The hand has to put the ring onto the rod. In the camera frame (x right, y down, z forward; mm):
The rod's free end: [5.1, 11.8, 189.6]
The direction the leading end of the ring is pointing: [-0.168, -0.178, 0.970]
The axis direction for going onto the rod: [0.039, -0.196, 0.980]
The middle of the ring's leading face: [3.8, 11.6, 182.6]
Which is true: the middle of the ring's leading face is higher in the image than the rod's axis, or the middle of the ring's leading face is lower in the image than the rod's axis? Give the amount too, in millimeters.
Higher, 2 mm
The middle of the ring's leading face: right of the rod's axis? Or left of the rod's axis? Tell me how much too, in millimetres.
Left, 1 mm
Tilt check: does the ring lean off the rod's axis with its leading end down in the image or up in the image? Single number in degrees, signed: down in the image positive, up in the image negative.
1
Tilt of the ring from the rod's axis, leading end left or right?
Left
